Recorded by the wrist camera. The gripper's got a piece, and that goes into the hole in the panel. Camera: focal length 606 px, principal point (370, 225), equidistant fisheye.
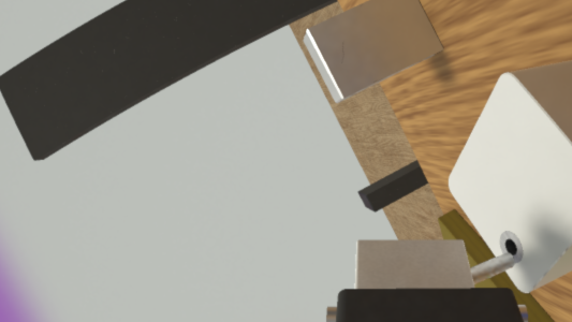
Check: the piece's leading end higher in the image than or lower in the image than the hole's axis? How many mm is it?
2.8 mm lower

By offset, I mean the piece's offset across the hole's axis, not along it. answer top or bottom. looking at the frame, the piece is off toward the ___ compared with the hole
bottom
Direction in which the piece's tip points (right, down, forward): [0.85, -0.29, 0.44]
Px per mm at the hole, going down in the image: 4.0

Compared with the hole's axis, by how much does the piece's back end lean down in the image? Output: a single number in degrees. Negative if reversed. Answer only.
0
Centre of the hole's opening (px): (511, 247)
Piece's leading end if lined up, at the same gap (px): (506, 249)
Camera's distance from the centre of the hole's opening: 15.3 cm
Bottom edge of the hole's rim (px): (514, 255)
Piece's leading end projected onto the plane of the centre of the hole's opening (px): (515, 257)
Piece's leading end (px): (510, 259)
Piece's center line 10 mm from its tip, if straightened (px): (480, 272)
